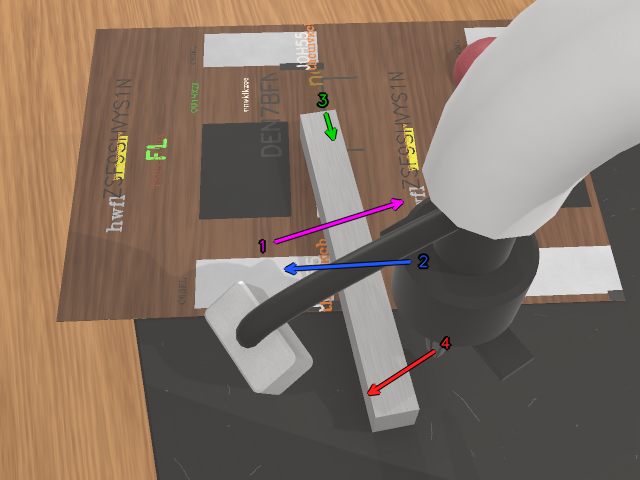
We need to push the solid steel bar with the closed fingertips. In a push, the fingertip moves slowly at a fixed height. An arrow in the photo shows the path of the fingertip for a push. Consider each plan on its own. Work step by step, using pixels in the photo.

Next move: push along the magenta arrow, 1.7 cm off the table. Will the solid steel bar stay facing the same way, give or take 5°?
Center of mass: [352, 256]
Path: [275, 241] to [401, 202]
Looking along the push, its line passes 3.0 cm left of the center of mass.
Pushing on the left turns it clockwise.
Answer: No.

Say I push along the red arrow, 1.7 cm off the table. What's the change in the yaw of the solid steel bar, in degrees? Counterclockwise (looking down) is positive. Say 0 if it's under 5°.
Center of mass: [352, 256]
Path: [433, 351] to [369, 393]
Looking along the push, its line passes 9.6 cm left of the center of mass.
Pushing on the left turns it clockwise.
Answer: -12
